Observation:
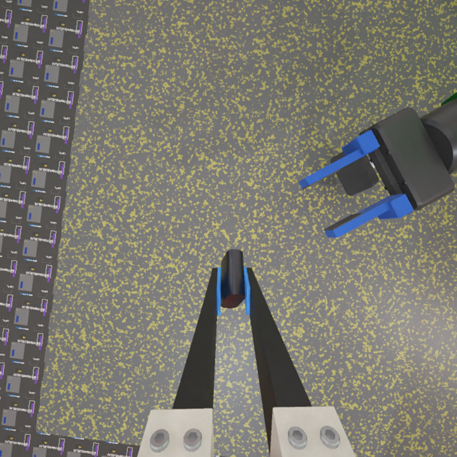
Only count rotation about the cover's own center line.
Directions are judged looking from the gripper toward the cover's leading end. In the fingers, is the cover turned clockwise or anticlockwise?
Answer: clockwise
